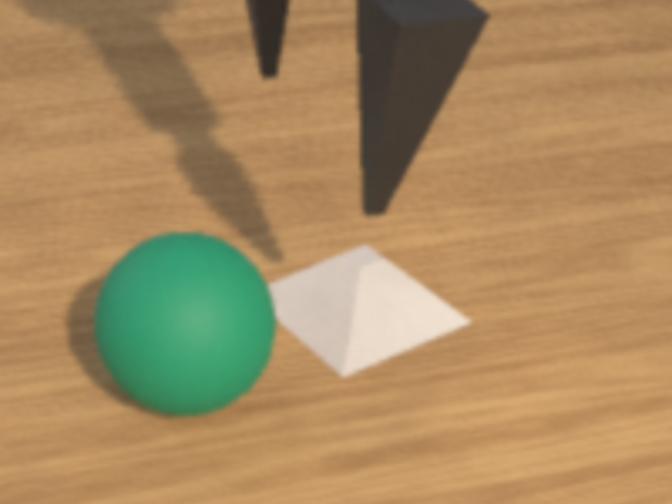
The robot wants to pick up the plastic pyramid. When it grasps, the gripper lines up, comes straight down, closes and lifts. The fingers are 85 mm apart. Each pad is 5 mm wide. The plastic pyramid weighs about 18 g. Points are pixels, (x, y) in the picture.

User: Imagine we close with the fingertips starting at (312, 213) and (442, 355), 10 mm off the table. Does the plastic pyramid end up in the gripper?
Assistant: No.
